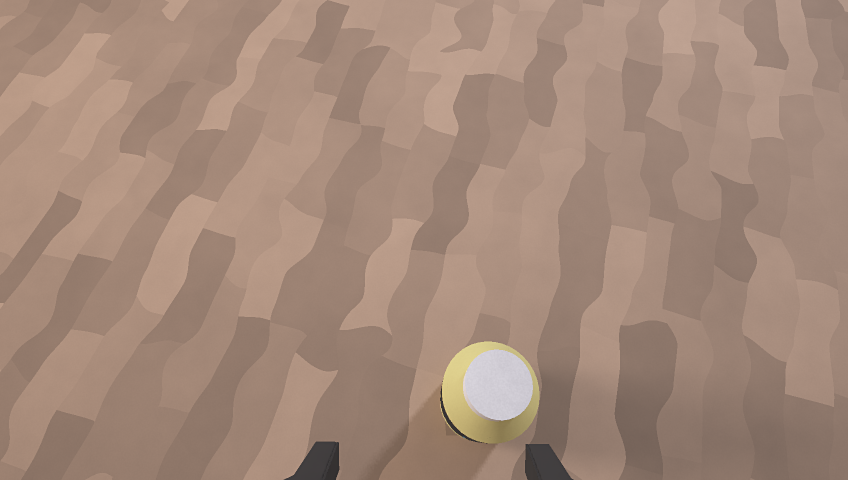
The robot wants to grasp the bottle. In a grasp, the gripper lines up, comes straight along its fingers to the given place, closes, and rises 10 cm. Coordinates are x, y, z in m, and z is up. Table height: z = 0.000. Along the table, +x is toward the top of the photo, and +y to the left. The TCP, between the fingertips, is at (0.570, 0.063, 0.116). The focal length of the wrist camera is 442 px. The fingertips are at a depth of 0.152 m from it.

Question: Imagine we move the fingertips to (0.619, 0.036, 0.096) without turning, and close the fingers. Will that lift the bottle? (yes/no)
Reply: no

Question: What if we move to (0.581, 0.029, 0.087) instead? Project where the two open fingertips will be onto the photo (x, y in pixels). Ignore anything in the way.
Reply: (437, 424) and (592, 425)
